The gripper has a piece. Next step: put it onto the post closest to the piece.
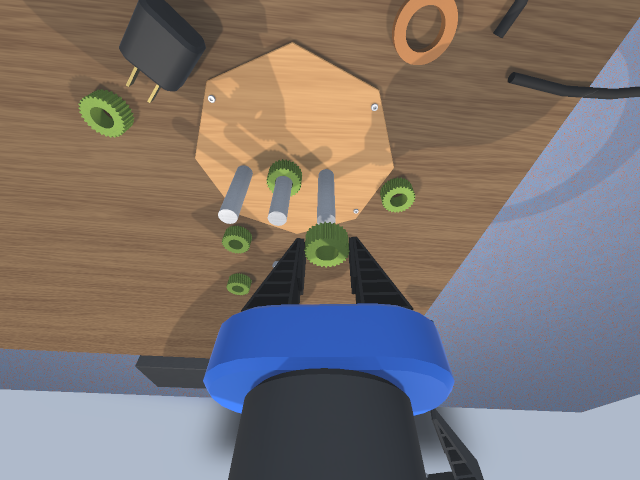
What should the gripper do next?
It's lined up and straight, so guide it straight on.
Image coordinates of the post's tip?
(326, 220)
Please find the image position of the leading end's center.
(326, 237)
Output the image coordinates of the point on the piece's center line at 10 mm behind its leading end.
(326, 249)
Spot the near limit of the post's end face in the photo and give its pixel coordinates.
(326, 213)
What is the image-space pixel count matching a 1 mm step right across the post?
1.5
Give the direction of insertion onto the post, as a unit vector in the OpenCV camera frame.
[0.02, -0.72, 0.70]
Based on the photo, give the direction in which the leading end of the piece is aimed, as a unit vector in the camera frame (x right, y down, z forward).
[0.01, -0.72, 0.70]
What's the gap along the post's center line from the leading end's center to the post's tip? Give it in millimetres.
15.6 mm
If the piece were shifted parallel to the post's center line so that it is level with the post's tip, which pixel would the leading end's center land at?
(326, 220)
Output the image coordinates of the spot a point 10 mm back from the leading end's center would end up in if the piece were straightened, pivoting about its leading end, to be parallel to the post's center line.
(326, 249)
